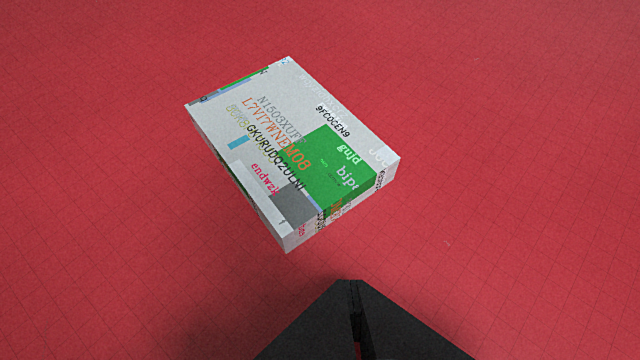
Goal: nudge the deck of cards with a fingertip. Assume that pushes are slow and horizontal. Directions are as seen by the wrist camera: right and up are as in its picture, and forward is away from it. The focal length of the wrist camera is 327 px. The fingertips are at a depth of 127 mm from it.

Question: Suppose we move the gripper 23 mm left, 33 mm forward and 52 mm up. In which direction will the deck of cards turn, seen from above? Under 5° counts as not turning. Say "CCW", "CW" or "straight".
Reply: straight

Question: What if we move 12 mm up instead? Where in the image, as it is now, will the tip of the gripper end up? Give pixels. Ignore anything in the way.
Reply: [349, 260]

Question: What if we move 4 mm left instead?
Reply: [340, 291]
